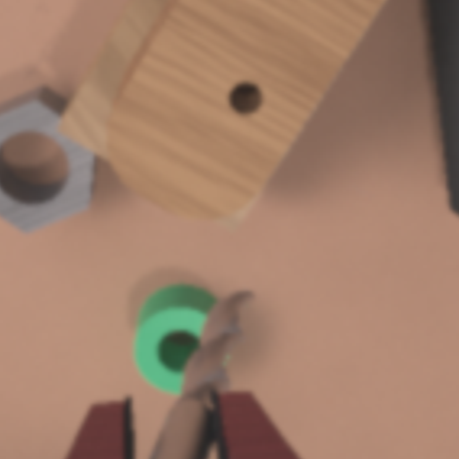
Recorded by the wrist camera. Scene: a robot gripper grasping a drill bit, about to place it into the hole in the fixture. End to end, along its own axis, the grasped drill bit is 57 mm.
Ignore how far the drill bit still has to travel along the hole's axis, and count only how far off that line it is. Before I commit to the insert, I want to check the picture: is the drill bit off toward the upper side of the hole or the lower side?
It's off toward the lower side in the picture.

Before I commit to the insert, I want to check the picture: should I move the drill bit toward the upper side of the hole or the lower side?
Move it toward the upper side in the picture.

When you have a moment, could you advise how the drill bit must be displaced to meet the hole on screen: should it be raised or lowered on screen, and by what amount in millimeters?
Raised, 1 mm

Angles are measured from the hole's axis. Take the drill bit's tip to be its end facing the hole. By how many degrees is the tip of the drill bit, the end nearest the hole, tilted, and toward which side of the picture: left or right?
8° to the right

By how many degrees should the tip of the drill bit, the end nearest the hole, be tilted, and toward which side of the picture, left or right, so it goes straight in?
8° to the left

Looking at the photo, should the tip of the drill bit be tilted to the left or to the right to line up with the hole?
To the left.

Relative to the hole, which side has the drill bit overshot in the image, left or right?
Left

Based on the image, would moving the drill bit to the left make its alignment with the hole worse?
Yes

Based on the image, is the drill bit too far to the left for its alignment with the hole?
Yes

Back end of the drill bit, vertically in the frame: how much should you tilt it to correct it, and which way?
3°, down
